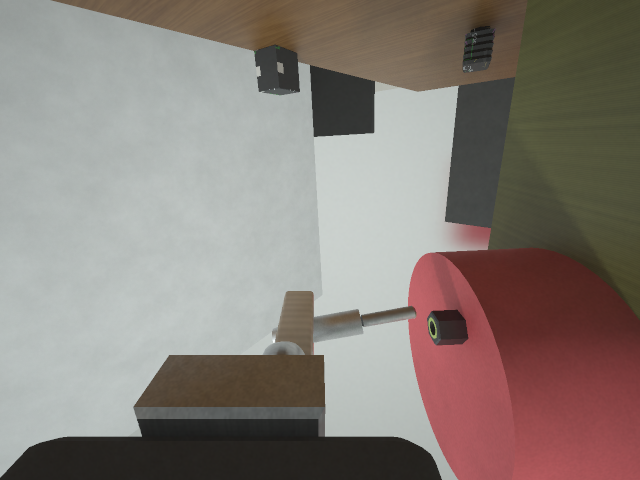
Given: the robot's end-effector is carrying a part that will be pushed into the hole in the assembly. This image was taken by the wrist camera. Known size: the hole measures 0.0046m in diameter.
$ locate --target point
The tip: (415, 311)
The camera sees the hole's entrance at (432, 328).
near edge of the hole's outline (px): (435, 328)
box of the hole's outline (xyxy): [429, 320, 435, 335]
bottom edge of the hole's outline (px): (433, 335)
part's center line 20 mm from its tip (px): (355, 322)
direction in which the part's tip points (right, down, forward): [0.98, -0.20, -0.07]
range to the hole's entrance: 10.2 cm
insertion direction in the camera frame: [1.00, -0.05, -0.02]
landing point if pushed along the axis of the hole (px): (432, 310)
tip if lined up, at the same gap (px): (415, 328)
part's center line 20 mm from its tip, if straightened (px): (354, 314)
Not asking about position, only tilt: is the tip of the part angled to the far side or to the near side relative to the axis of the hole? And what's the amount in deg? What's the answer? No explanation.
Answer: 6° to the near side
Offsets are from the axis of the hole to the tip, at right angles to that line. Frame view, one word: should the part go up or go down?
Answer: down
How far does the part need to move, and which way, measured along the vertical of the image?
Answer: 5.3 mm toward the bottom
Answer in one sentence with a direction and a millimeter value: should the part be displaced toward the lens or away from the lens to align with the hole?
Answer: It should be displaced 2.8 mm away from the lens.
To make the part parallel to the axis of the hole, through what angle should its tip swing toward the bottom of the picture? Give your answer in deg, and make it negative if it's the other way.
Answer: 7
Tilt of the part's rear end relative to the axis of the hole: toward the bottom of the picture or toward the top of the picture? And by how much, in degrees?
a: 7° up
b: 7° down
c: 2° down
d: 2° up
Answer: b
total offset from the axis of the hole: 6.0 mm
